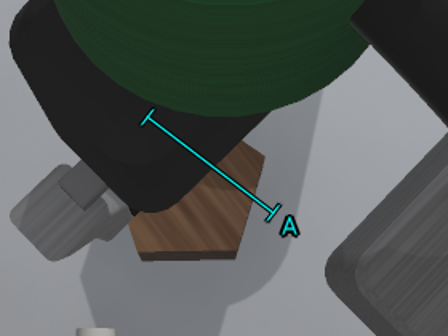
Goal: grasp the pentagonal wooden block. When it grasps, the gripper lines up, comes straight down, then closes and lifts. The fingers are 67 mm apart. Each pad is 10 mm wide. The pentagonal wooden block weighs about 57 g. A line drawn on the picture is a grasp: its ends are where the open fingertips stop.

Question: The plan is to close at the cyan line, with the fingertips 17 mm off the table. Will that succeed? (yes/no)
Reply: yes
